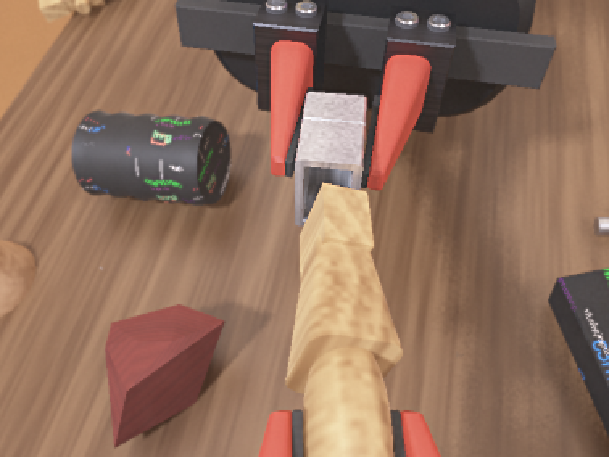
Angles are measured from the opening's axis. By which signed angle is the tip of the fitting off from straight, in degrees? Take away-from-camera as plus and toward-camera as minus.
+2.1°

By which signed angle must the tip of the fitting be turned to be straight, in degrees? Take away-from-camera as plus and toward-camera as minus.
-2.1°

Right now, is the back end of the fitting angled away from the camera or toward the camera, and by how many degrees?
Toward the camera, 2.1 degrees

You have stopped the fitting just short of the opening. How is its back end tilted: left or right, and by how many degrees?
Right, 6.5°

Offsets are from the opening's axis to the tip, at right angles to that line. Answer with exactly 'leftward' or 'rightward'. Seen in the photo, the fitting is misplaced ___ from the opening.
rightward

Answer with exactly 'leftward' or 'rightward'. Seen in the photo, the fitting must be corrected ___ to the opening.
leftward

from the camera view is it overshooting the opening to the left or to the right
to the right

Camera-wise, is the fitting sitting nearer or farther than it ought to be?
farther

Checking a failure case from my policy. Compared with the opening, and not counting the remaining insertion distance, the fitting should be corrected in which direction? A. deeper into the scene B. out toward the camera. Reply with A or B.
B

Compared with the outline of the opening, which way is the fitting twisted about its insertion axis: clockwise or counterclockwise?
It's twisted clockwise.
